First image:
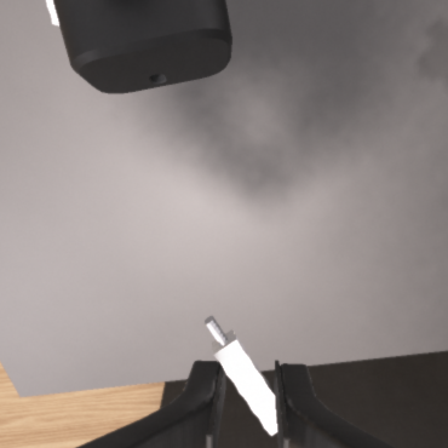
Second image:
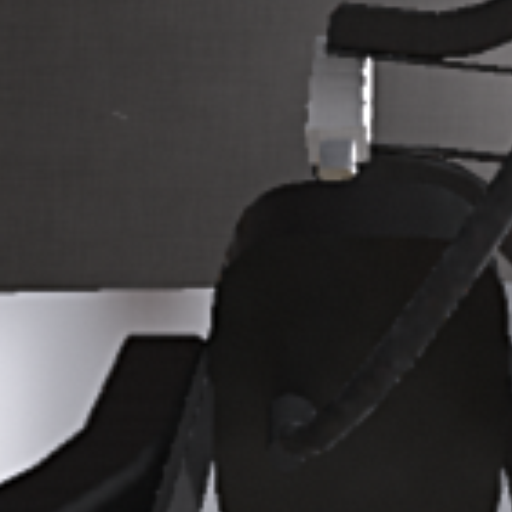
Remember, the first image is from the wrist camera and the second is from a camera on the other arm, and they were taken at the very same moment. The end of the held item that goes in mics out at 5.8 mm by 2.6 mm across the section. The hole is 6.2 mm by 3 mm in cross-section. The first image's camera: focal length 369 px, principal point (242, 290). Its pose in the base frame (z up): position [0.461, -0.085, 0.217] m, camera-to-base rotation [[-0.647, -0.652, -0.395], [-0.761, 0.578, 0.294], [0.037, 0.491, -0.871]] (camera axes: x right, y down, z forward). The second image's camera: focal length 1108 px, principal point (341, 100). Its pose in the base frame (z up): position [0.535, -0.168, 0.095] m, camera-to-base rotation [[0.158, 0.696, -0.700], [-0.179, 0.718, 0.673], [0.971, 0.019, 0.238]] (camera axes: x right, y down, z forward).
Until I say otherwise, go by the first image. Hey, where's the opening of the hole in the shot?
(157, 79)

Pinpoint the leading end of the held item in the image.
(208, 319)

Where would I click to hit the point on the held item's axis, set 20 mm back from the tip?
(248, 377)

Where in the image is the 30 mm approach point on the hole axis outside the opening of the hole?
(187, 210)

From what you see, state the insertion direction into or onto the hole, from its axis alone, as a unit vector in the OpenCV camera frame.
[-0.19, -0.95, -0.26]

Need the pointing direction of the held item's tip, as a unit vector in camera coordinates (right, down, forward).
[-0.53, -0.82, -0.23]

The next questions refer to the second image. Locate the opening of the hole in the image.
(300, 337)

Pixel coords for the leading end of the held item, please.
(335, 173)

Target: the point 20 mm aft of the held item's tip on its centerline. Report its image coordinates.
(340, 100)

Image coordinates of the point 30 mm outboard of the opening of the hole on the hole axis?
(313, 234)

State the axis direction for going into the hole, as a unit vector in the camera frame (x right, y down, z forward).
[-0.02, 0.24, -0.97]

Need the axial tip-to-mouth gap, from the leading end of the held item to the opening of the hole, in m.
0.059 m

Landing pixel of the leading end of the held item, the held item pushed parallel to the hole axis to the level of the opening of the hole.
(321, 344)

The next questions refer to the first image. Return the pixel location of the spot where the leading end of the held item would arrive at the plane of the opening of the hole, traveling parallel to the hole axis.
(152, 77)

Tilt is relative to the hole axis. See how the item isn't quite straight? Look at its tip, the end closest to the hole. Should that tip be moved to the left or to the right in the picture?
Right

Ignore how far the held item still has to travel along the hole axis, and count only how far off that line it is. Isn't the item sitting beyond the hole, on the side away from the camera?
No

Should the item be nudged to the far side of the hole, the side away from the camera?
Yes

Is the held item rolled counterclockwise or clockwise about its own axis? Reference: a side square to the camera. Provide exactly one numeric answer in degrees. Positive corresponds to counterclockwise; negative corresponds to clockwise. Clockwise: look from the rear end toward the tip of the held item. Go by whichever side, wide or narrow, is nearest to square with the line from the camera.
7

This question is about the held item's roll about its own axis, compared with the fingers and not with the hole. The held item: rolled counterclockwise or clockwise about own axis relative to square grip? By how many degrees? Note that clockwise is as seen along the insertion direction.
clockwise, 11°

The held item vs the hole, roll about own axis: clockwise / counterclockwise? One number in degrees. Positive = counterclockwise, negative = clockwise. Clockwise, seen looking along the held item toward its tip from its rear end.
-5

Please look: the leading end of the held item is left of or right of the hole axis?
left

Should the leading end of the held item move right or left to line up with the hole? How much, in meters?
right, 0.001 m
